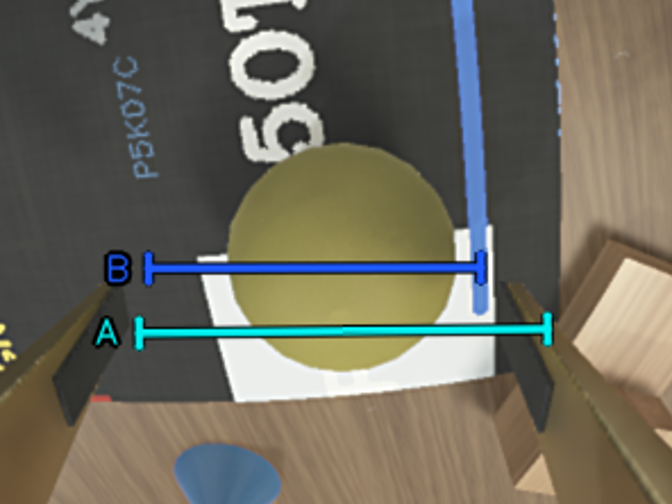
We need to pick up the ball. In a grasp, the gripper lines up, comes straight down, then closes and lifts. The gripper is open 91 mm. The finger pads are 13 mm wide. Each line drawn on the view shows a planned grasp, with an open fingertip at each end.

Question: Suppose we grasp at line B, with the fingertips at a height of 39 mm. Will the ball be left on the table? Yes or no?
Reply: No
